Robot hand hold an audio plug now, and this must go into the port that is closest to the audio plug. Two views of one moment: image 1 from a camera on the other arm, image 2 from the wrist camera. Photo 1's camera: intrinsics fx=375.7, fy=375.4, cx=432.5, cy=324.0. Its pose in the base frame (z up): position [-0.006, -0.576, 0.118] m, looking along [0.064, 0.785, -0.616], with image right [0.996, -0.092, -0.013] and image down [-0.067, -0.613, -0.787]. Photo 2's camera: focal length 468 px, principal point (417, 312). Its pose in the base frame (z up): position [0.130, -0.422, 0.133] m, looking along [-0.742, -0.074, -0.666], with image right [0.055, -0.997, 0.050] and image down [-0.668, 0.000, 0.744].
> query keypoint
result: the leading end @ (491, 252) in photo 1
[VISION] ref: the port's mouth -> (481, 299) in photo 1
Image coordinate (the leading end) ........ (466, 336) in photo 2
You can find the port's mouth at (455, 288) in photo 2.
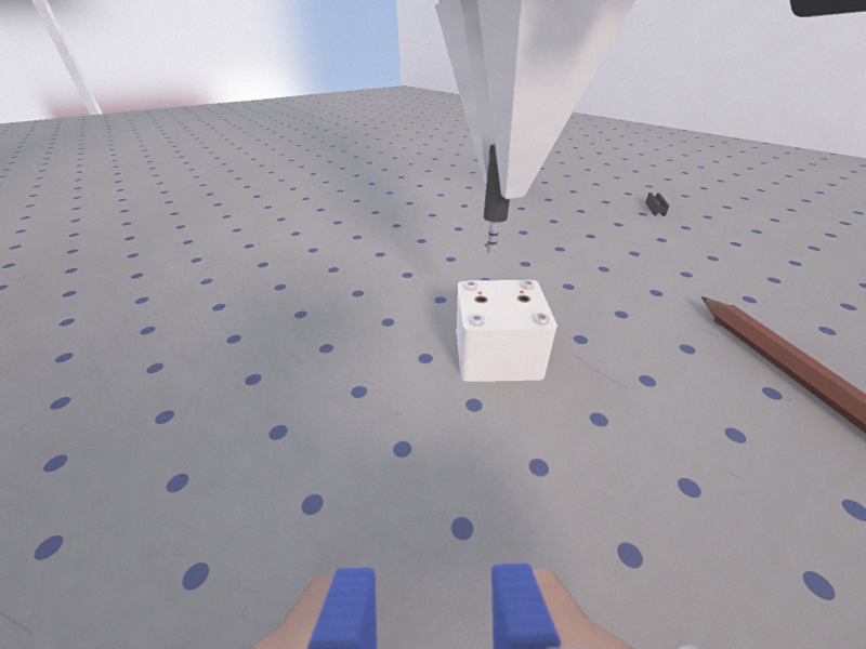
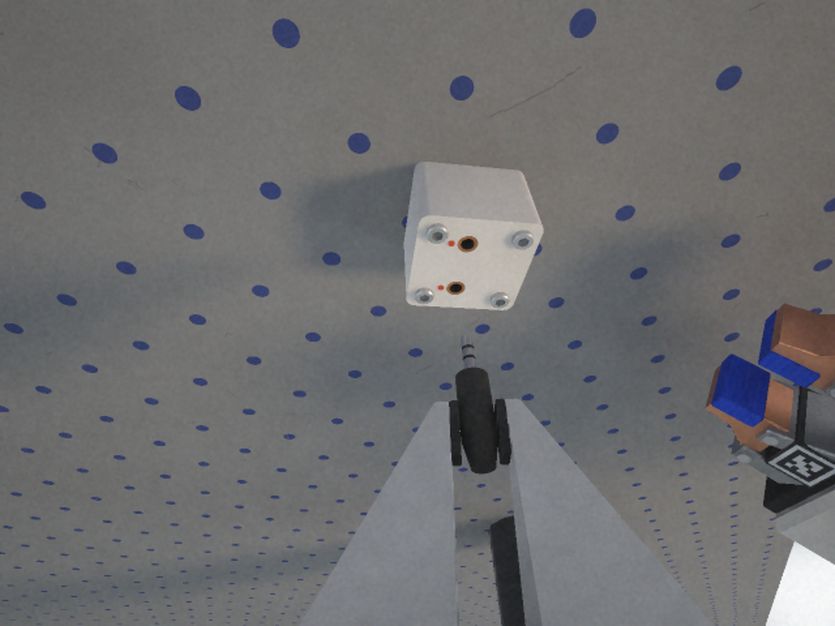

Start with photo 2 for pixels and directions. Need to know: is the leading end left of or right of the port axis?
Right

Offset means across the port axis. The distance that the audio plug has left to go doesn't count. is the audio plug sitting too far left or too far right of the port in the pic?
too far right

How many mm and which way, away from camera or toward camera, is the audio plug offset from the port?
2.2 mm toward the camera.

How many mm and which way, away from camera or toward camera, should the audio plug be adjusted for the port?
2.2 mm away from the camera.

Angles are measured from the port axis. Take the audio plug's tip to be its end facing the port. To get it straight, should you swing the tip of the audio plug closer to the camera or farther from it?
closer

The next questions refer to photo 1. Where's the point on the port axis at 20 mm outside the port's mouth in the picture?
(484, 257)

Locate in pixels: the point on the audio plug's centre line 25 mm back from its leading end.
(498, 187)

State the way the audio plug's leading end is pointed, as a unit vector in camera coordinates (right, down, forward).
[-0.01, 0.80, 0.60]

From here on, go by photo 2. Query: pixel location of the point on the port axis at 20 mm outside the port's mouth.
(462, 336)

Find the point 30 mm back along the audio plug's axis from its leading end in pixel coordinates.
(478, 431)

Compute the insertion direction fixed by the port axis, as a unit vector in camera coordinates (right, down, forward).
[-0.05, -0.74, 0.67]

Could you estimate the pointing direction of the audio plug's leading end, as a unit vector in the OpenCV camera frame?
[-0.03, -0.73, 0.69]

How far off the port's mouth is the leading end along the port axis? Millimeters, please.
22.0 mm

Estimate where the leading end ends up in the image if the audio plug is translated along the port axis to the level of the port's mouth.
(458, 282)

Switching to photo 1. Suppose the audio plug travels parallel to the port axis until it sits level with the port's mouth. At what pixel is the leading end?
(487, 299)

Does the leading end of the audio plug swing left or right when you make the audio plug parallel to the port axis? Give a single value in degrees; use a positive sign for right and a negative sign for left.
1

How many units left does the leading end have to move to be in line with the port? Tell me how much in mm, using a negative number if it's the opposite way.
2.4
